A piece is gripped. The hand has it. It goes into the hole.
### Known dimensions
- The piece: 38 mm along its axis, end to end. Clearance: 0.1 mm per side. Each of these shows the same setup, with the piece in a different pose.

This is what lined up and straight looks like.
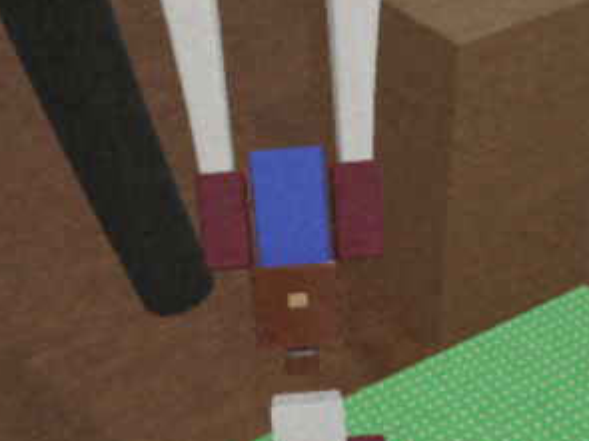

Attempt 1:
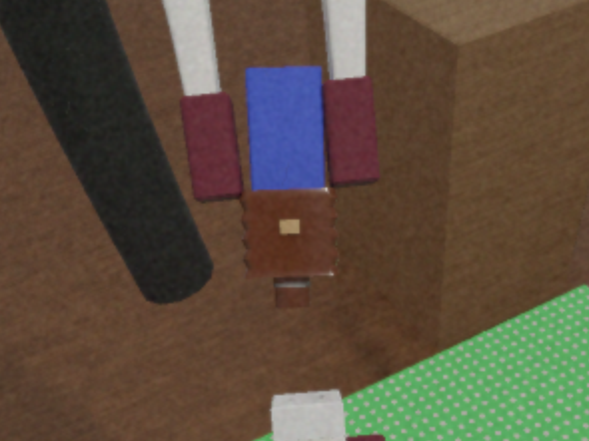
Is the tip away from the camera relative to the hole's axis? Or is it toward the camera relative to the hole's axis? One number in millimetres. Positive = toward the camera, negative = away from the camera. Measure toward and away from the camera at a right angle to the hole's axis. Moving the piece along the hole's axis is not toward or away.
1.4
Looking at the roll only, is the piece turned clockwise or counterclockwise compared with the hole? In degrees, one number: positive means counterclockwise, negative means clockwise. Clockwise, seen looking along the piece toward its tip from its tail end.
0
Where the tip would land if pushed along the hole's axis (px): (301, 400)

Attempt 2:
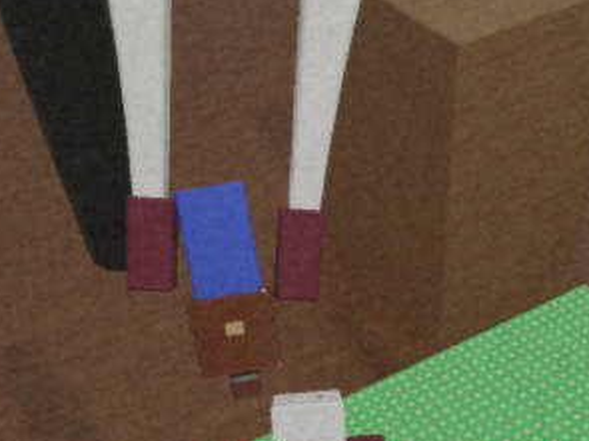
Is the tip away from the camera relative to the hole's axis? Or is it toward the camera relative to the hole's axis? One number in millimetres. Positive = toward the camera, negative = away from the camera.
-5.0
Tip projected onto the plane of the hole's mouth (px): (249, 398)

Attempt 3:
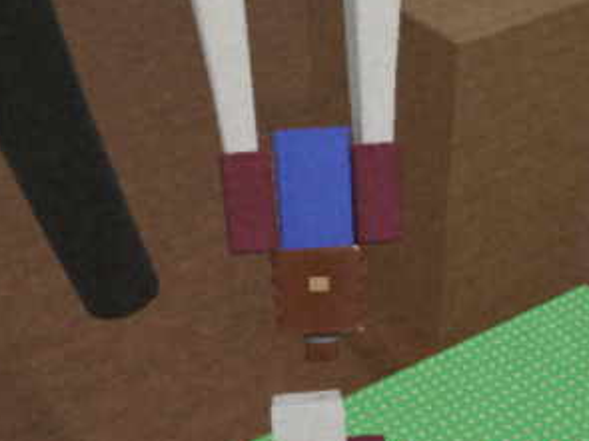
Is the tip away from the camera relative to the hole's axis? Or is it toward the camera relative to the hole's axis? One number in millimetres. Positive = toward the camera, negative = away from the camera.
2.9
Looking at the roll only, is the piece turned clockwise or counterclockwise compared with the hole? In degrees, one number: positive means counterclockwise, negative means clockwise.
-3
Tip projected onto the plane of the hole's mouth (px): (326, 400)

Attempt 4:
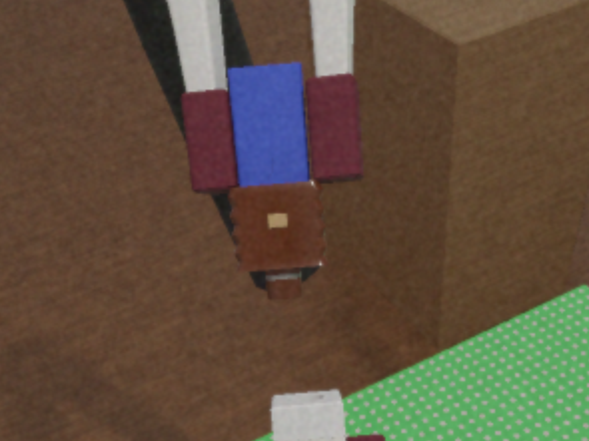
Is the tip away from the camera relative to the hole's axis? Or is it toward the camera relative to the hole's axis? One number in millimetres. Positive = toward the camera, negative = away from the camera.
-3.0
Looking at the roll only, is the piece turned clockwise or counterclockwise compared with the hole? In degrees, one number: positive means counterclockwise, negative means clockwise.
-1
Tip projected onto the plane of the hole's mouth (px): (294, 395)

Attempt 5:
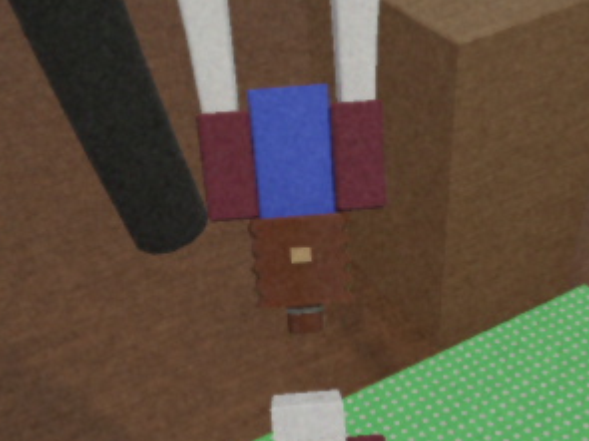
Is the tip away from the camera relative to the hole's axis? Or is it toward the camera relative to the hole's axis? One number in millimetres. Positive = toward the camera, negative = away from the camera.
4.6
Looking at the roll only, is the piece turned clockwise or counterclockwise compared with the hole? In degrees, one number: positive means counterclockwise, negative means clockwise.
0
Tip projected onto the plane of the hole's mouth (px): (312, 403)

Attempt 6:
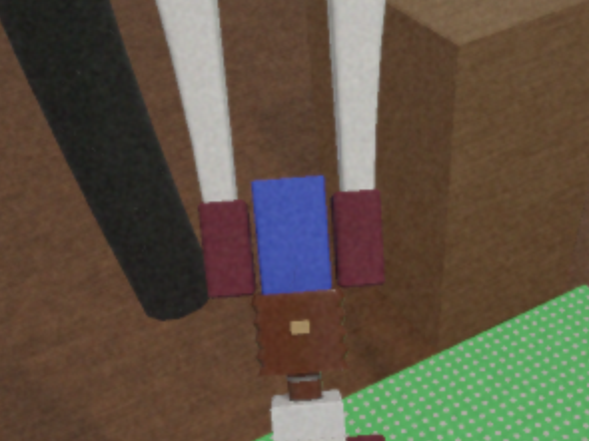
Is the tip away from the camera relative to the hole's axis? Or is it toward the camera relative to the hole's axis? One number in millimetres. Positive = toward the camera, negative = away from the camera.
0.1
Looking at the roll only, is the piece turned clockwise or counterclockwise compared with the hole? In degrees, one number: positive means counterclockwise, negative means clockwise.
0
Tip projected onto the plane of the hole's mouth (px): (305, 398)

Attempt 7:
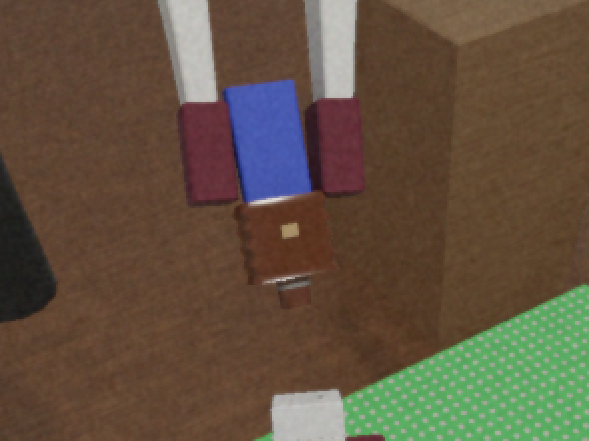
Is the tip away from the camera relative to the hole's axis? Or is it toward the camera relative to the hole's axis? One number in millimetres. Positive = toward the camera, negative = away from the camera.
-6.0
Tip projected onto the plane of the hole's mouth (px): (304, 391)
